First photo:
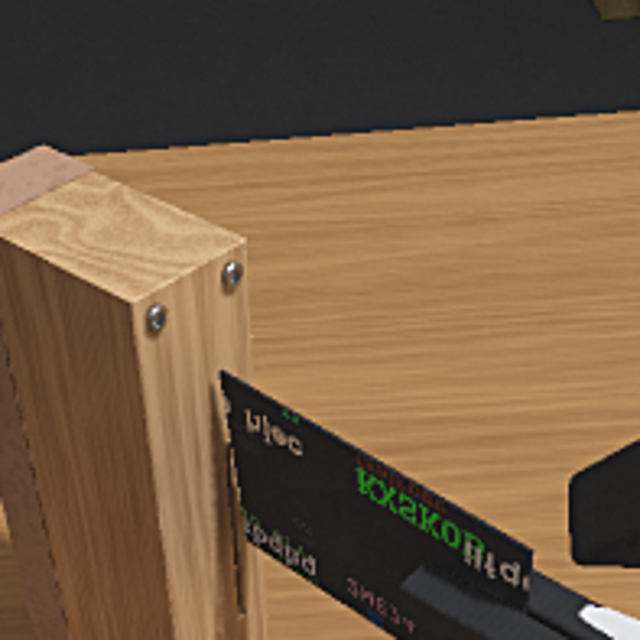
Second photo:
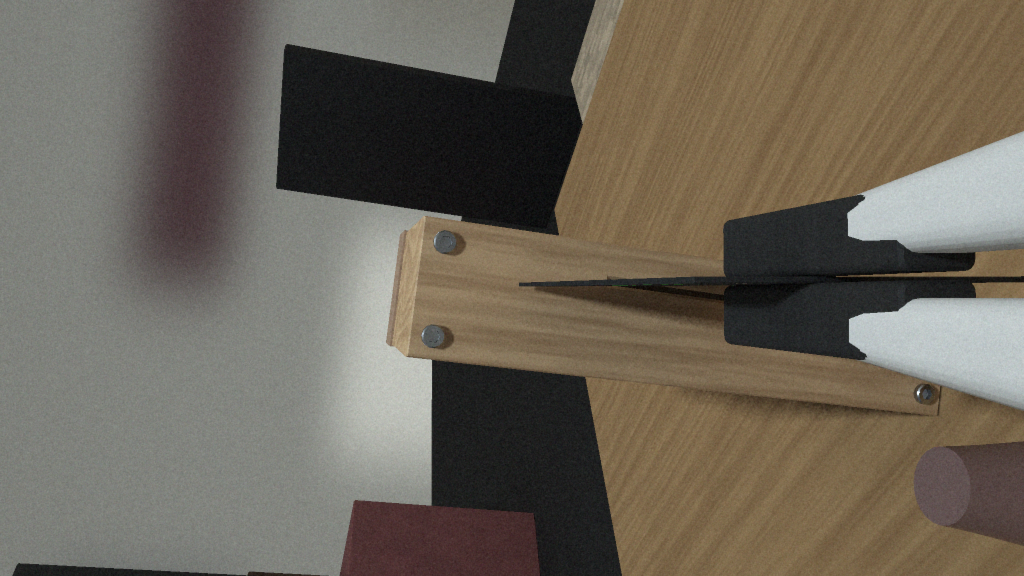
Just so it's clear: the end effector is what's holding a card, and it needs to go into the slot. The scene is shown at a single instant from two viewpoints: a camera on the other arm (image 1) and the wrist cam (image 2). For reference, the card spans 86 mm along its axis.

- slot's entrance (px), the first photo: [236, 535]
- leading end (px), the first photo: [234, 460]
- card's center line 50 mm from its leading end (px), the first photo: [393, 559]
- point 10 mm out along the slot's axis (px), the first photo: [264, 552]
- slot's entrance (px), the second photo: [712, 296]
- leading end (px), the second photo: [626, 284]
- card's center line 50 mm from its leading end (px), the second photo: [734, 282]
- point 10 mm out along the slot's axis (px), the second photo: [731, 296]
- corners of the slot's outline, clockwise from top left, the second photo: [612, 279], [807, 306], [806, 312], [612, 285]
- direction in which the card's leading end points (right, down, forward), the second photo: [-0.26, 0.00, 0.97]
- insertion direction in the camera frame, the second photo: [-0.21, 0.01, 0.98]
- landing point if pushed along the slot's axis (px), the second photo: [624, 284]
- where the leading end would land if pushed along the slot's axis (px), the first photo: [230, 458]
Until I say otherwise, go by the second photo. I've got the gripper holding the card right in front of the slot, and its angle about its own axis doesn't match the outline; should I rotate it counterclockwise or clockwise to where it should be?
Rotate it 8° clockwise.
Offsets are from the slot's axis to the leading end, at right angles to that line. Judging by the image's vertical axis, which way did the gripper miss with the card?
Up
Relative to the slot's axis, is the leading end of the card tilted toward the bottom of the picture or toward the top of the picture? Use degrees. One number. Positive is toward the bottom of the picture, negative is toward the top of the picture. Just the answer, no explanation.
0
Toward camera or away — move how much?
23.1 mm away from the camera.
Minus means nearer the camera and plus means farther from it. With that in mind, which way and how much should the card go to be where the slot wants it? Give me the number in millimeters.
+23.1 mm
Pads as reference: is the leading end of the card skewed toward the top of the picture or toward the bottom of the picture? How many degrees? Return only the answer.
0°
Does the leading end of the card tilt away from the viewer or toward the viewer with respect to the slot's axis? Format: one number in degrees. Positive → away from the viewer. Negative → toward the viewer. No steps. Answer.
-3
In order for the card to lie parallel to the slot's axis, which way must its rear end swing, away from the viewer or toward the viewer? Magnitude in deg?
toward, 3°
